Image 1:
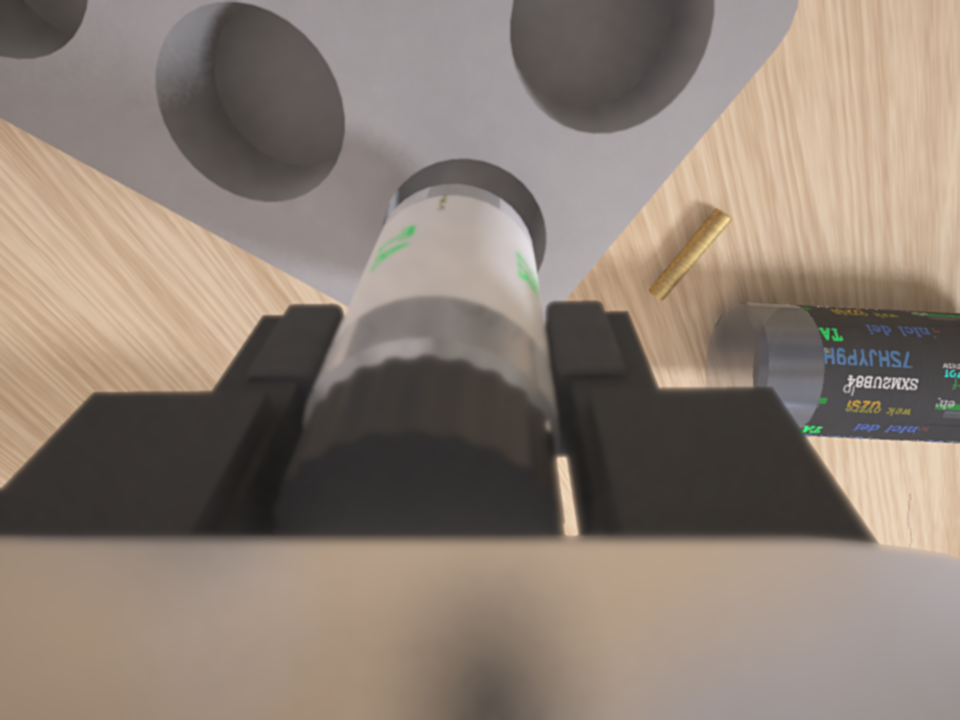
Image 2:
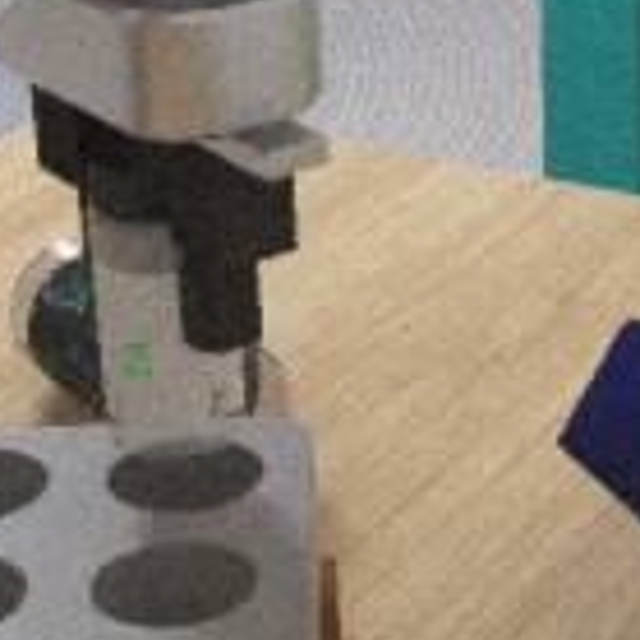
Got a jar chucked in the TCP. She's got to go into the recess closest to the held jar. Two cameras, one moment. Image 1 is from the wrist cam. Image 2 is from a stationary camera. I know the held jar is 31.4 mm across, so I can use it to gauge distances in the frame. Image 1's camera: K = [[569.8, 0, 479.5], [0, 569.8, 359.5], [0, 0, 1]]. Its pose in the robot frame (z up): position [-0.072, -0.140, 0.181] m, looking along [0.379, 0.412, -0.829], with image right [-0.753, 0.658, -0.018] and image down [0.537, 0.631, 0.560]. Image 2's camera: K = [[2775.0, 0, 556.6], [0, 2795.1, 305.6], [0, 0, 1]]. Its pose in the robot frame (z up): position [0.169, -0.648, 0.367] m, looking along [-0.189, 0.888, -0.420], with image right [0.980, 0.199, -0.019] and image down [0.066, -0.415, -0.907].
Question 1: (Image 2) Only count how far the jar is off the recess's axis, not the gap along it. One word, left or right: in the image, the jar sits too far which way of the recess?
left
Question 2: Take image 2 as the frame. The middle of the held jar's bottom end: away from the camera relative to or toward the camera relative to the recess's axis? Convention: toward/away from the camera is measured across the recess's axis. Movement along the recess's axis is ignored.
toward
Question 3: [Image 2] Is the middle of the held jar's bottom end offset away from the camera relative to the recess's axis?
no
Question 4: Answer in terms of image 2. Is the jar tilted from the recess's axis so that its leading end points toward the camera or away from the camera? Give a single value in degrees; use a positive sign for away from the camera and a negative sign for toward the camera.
0
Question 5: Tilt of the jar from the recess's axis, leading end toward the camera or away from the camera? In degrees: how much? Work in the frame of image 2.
0°
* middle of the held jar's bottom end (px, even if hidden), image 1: (456, 257)
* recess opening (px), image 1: (464, 242)
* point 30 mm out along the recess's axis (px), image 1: (457, 307)
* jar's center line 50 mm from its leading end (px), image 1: (436, 413)
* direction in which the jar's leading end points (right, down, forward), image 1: [0.02, -0.56, 0.83]
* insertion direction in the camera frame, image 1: [0.02, -0.56, 0.83]
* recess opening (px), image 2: (185, 474)
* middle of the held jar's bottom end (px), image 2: (177, 432)
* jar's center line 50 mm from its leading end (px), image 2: (161, 232)
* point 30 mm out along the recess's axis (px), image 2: (175, 357)
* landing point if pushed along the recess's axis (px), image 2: (181, 478)
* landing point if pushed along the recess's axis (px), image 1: (459, 235)
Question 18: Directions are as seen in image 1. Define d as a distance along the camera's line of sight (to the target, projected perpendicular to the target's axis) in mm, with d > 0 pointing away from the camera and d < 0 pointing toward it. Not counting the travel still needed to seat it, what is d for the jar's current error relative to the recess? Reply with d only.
-1.5
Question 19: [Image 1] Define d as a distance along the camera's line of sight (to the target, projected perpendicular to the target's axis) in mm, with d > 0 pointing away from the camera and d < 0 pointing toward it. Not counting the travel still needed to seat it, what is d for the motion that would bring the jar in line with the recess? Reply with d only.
1.5
